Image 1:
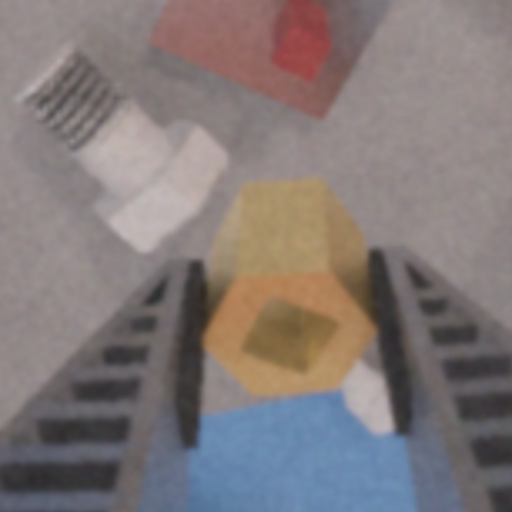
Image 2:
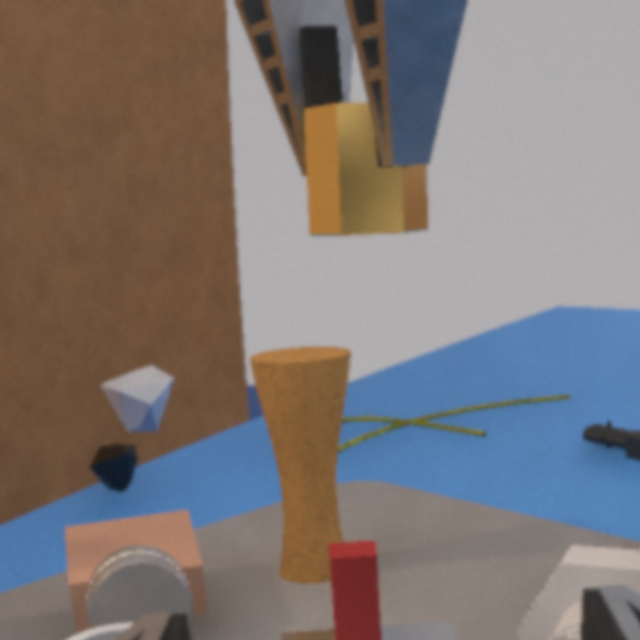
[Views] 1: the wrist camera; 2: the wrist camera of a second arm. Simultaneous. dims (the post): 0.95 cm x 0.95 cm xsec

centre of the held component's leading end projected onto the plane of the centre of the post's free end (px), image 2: (383, 547)
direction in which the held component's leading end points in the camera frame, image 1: [-0.05, -0.54, 0.84]
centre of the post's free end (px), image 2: (352, 549)
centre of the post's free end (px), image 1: (301, 54)
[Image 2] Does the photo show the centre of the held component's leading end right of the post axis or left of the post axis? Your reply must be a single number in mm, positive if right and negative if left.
6.2
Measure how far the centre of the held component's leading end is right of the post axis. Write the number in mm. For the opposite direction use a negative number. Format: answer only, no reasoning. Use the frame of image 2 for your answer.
6.2
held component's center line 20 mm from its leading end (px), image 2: (365, 127)
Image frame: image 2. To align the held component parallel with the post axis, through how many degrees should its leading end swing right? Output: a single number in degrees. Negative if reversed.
0.1
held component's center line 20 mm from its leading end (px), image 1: (288, 317)
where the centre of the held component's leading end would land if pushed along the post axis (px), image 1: (286, 78)
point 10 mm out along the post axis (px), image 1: (302, 72)
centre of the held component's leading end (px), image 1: (287, 236)
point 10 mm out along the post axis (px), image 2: (349, 501)
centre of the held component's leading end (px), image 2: (369, 232)
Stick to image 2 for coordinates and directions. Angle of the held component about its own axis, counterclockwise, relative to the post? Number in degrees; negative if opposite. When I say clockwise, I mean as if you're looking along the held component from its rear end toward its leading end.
1.5
